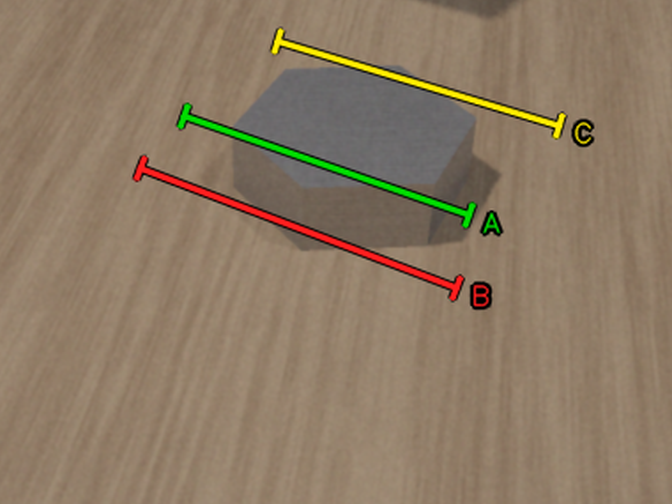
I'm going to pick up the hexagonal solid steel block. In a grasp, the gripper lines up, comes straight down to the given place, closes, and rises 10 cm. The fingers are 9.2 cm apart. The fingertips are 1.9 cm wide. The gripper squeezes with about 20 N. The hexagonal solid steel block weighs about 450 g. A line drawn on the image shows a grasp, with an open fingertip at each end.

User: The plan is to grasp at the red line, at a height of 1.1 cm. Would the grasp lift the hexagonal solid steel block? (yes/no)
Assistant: no
